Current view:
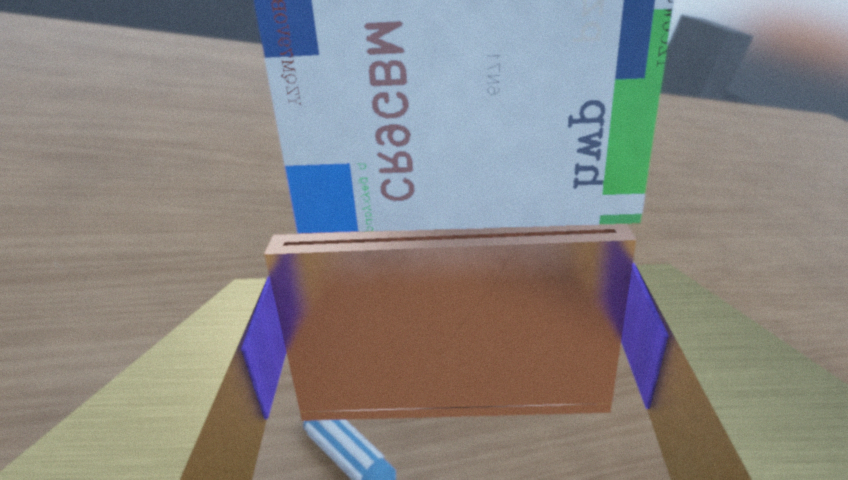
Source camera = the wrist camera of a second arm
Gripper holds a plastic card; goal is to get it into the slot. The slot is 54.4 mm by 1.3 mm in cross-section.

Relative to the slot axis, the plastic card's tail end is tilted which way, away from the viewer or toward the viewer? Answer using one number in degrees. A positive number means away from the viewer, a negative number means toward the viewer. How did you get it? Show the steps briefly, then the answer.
Tip at [466, 227]
30 mm back along its center line: [462, 30]
If it were straight, that would be at [462, 30]
The difference has a component of 0.0 px toward the viewer
At about 1.46 px/mm, that's 0.0 / 1.46 = 0.0 mm
Its tail end leans asin(0.0 / 30) = 0° that way
Final answer: 0
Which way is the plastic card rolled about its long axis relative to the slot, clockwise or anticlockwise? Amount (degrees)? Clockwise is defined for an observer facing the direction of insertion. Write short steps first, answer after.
Across its tip, its midline runs from [306, 232] to [630, 223]
Matched to the slot, that would run from [306, 234] to [629, 221]
So it's rolled about 1° clockwise
Final answer: 1 deg clockwise
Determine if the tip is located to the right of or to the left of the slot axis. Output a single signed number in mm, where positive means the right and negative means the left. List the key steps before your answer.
Tip at [466, 227], slot at [447, 237]
Gap along the axis ≈ 2.7 mm
Pushed straight in, it lands at [466, 242]
Its miss has a component of 18.7 px to the right
Scale that way ≈ 6.17 px/mm
Offset = 18.7 / 6.17 = 3.0 mm
Final answer: 3.0
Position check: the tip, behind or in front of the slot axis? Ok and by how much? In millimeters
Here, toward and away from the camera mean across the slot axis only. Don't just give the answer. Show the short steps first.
Tip at [466, 227], slot at [447, 237]
Gap along the axis ≈ 2.7 mm
Pushed straight in, it lands at [466, 242]
Its miss has a component of 5.6 px toward the viewer
Scale that way ≈ 3.1 px/mm
Offset = 5.6 / 3.1 = 1.8 mm
Final answer: 1.8 mm in front
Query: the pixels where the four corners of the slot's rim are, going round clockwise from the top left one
[289, 241], [608, 229], [610, 233], [288, 245]
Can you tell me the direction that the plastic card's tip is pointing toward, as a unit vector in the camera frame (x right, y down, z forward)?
[0.05, 0.86, 0.50]
